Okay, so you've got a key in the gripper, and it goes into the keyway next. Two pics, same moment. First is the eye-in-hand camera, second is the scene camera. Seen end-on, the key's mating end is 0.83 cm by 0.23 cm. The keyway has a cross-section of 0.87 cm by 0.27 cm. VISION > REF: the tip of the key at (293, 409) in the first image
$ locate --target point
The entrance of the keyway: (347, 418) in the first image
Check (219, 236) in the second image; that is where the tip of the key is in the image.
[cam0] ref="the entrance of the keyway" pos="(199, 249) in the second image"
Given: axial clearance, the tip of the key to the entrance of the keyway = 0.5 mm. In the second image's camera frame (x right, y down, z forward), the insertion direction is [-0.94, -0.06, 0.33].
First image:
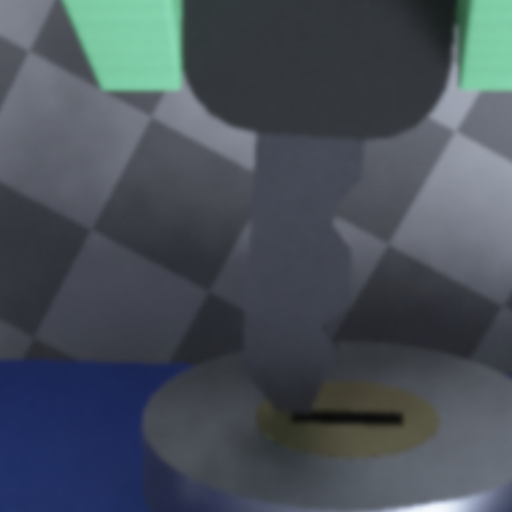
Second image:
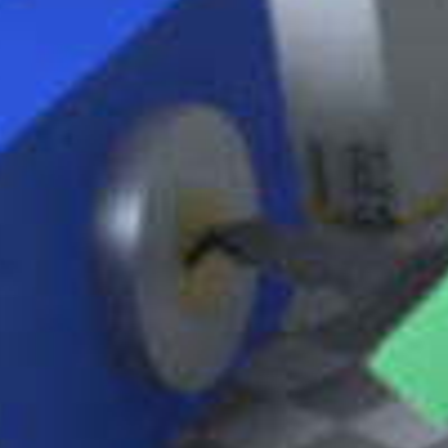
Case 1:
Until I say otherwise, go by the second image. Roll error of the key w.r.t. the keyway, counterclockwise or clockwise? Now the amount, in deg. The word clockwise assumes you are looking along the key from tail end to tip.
2° counterclockwise
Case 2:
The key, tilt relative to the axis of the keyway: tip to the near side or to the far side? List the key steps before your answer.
If it were straight, the key would be seen about 65° from end-on
It's seen about 69° from end-on
Its tail end leans 69 - 65 = 4° to the far side, so its tip points to the near side
Answer: near side
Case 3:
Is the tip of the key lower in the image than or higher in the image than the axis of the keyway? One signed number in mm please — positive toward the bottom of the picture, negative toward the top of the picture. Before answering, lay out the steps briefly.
Tip at (219, 236), keyway at (199, 249)
Gap along the axis ≈ 0.5 mm
Pushed straight in, it lands at (215, 236)
Its miss has a component of 14.2 px toward the top of the picture
Scale that way ≈ 9.03 px/mm
Offset = 14.2 / 9.03 = 1.6 mm
Answer: -1.6
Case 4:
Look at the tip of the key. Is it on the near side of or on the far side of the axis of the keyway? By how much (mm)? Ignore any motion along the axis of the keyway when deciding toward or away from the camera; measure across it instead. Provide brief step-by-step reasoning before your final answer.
The second image: tip at (219, 236), keyway at (199, 249)
The first image: tip at (293, 409), keyway at (347, 418)
Let g be the gap along the axis, d the offset away from the second image's camera, and s the offset downward in the second image
s ≈ -1.6 mm
In the second image it looks 2.1 mm out along the axis: 0.9 g + 0.43 d = 2.1
In the first image it looks -4.2 mm across the axis (right is positive): -0.89 d + 0.45 s = -4.2
Solving: g = 0.5 mm, d = 3.9 mm
Answer: 3.9 mm to the far side
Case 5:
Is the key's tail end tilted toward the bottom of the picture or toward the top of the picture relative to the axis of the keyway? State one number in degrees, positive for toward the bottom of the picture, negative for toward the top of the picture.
12
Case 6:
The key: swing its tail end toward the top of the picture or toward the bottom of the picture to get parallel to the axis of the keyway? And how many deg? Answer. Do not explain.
12° up
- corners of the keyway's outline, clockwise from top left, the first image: (292, 409), (403, 412), (403, 427), (290, 423)
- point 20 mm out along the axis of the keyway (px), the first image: (353, 168)
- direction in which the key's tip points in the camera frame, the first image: [-0.06, 0.98, 0.17]
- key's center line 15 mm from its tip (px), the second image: (342, 271)
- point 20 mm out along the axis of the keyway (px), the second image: (367, 258)
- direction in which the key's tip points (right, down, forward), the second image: [-0.93, -0.27, 0.26]
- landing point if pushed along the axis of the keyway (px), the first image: (293, 414)
